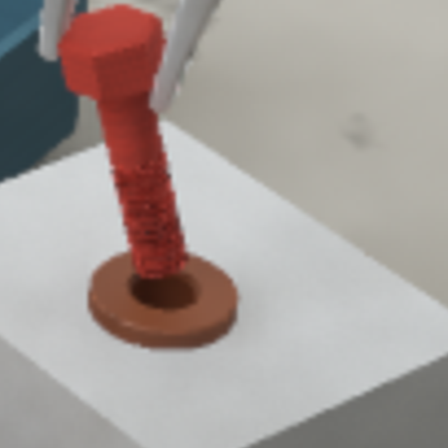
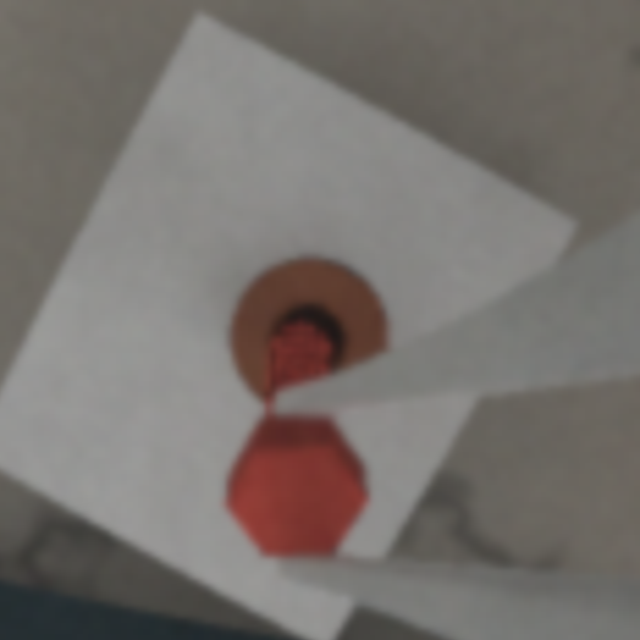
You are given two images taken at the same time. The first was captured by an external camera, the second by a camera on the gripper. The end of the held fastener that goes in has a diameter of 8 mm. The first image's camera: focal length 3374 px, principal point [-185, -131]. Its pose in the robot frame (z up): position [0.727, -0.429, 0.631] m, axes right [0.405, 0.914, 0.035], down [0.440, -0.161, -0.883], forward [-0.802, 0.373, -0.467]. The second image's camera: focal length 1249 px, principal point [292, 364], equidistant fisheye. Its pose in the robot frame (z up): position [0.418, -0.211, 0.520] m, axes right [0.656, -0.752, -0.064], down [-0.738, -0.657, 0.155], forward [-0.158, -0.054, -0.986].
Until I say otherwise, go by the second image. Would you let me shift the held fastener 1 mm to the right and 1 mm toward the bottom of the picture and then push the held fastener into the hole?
Not yet. That move goes the wrong way. Tilt the held fastener's back end 3° to the left and 15° toward the top of the picture, pivoting on its tip. Shift the held fastener 1 mm to the right and 1 mm toward the top of the picture. Then guide it straight in.
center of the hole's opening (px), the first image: [164, 288]
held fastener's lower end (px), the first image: [161, 263]
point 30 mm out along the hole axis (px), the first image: [182, 106]
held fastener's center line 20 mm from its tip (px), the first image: [133, 140]
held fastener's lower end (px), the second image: [300, 351]
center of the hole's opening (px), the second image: [309, 339]
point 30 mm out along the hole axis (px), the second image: [294, 378]
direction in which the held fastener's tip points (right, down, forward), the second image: [0.02, -0.41, 0.91]
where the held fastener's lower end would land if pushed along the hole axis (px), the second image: [301, 347]
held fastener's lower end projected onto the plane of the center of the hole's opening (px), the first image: [159, 282]
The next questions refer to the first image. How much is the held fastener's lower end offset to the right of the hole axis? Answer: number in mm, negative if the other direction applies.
-1
